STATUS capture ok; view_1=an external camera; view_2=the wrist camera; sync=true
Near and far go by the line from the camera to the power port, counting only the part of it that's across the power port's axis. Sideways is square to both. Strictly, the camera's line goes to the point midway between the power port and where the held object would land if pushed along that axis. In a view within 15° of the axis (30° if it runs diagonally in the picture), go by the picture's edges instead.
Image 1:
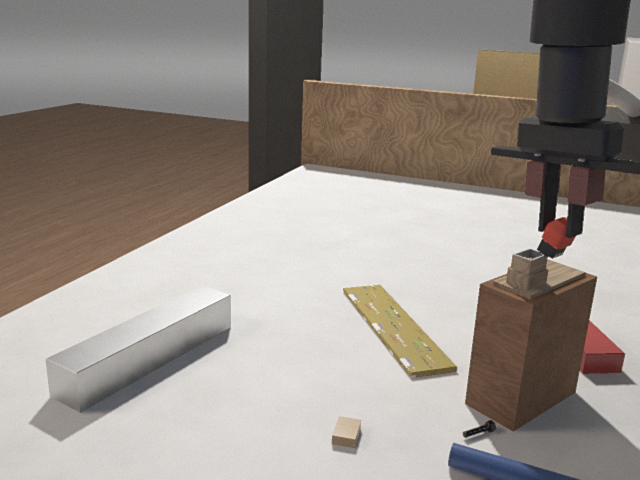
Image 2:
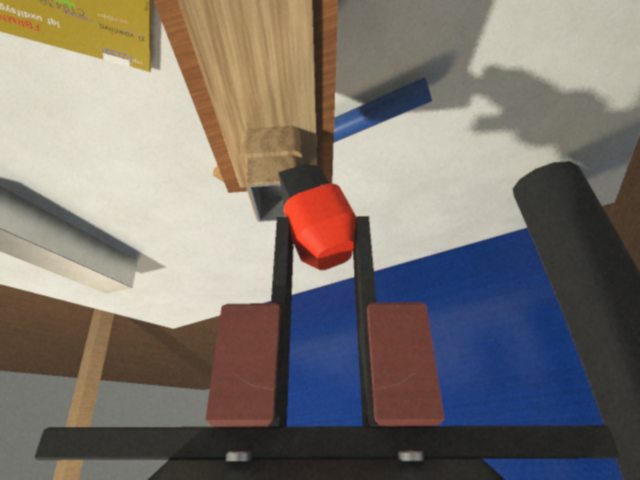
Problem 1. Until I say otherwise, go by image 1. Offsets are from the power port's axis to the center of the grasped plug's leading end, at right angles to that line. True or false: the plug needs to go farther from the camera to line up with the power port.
False
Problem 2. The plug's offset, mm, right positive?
14 mm
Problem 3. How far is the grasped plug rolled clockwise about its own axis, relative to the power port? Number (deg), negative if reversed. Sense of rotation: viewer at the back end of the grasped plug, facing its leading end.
0.0
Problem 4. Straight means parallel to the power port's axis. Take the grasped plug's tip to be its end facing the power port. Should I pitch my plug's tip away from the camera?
No.
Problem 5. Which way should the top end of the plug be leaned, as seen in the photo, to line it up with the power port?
Left
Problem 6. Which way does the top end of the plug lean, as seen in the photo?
Right
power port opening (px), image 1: (530, 254)
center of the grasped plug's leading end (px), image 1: (550, 252)
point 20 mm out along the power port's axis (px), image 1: (534, 229)
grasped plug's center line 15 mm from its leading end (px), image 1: (558, 235)
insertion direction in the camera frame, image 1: [-0.04, 0.94, 0.33]
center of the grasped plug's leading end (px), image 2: (300, 185)
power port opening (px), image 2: (275, 203)
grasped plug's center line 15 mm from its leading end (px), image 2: (318, 221)
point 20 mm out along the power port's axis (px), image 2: (276, 253)
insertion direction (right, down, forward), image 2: [-0.08, -0.86, 0.50]
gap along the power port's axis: 2 mm
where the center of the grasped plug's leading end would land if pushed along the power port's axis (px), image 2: (300, 180)
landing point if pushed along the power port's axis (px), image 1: (550, 254)
